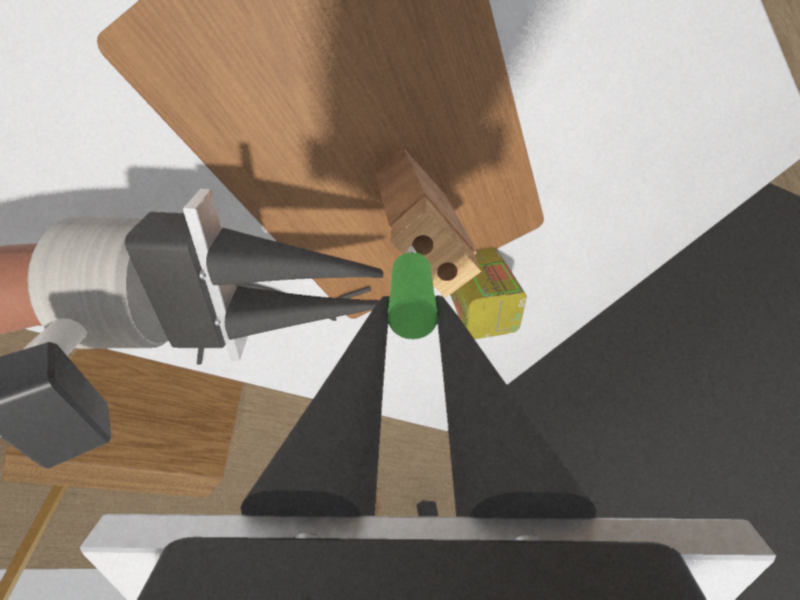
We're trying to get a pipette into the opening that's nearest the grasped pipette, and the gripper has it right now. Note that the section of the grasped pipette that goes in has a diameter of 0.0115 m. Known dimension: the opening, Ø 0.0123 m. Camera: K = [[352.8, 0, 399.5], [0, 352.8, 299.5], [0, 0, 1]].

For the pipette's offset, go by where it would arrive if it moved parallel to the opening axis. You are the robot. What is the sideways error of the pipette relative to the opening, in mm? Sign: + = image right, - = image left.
-6.3 mm
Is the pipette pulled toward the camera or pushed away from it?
pulled
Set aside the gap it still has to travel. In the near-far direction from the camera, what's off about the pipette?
It's too near the camera.
